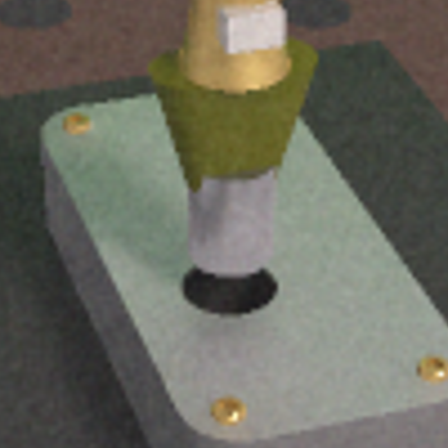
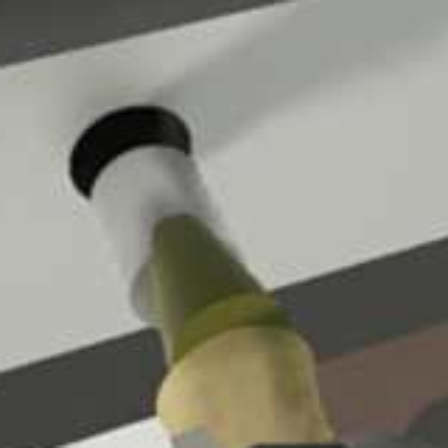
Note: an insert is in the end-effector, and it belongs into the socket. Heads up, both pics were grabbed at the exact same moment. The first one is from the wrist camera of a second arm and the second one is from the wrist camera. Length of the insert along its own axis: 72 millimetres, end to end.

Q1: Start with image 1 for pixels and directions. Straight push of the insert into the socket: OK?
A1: Yes. It's lined up and straight, so slide it straight in.
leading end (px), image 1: [230, 253]
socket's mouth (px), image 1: [229, 286]
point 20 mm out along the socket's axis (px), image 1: [231, 153]
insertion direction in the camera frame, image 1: [-0.02, 0.79, 0.62]
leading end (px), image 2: [145, 189]
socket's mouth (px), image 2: [131, 157]
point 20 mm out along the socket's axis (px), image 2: [191, 287]
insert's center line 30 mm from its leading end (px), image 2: [247, 410]
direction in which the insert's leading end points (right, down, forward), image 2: [-0.42, -0.55, 0.72]
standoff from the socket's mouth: 5.3 mm
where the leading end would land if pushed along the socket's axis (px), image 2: [130, 157]
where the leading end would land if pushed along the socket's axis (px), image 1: [229, 287]
